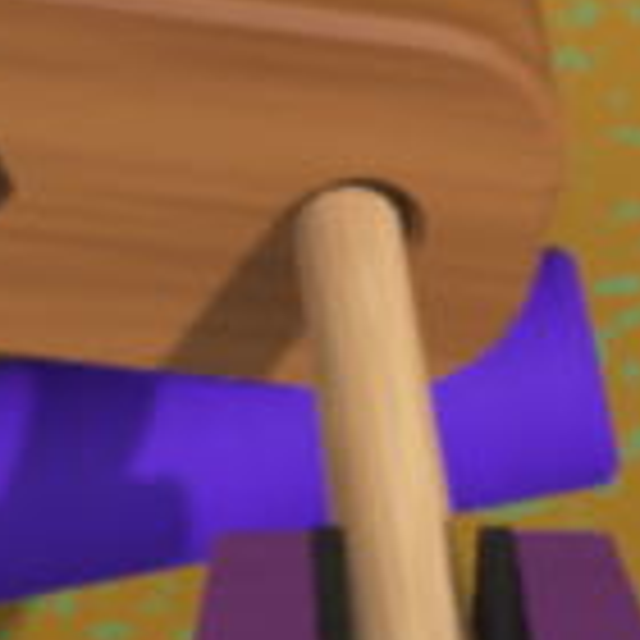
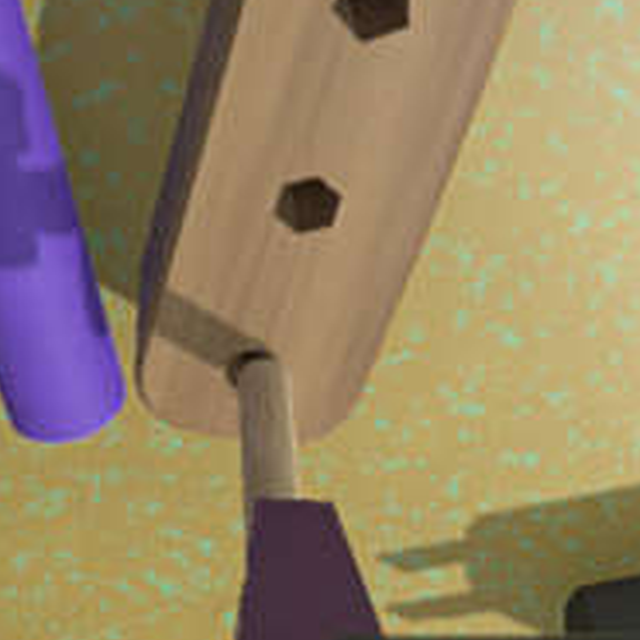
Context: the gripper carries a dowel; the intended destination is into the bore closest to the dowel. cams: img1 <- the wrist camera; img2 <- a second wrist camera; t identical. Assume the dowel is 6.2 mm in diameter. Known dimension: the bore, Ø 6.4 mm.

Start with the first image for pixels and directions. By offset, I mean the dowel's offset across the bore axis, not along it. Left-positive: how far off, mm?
1 mm

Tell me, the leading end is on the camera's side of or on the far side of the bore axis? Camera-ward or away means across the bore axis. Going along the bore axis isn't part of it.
camera's side

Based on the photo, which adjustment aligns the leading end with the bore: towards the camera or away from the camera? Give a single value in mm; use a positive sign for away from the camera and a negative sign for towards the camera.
2

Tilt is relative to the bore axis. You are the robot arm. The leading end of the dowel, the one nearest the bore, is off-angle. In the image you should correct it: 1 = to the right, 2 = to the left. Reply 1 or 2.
1

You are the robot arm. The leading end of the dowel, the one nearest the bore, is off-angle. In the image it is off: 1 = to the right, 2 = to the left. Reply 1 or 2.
2
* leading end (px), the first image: x=346, y=229
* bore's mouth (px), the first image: x=359, y=230
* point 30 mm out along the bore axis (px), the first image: x=394, y=615
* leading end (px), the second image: x=263, y=378
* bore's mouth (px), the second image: x=250, y=375
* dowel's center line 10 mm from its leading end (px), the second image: x=267, y=437
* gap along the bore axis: 2 mm
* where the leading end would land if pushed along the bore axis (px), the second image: x=263, y=370
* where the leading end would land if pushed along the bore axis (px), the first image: x=345, y=211
